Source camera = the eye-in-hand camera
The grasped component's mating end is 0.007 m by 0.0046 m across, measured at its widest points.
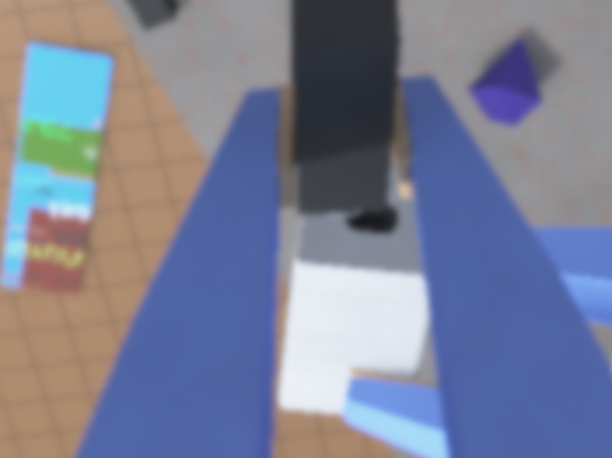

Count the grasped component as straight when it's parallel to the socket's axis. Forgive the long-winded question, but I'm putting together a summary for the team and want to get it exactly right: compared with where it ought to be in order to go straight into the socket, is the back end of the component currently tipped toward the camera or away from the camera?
Toward
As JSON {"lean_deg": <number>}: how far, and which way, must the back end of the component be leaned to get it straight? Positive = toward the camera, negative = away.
{"lean_deg": -10}
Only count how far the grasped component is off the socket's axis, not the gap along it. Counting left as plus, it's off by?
4.9 mm
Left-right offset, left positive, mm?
4.9 mm
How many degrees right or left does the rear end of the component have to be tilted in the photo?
3° right.
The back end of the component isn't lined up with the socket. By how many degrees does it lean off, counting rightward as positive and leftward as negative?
-3°
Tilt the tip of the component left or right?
Left
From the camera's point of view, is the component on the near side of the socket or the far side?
The near side.
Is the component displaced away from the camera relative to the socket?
No
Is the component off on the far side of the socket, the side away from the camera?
No
